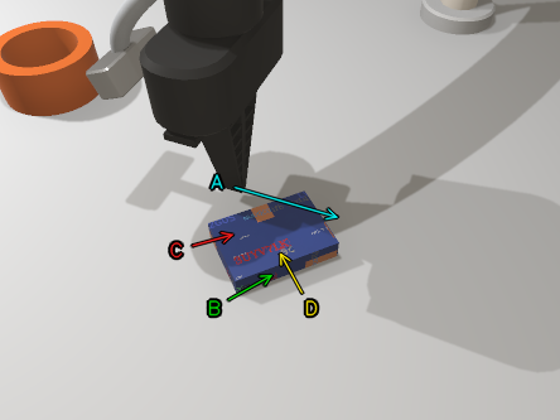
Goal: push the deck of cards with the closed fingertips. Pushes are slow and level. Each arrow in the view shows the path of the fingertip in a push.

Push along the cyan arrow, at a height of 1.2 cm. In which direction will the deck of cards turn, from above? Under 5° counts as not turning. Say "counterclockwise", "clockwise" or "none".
clockwise
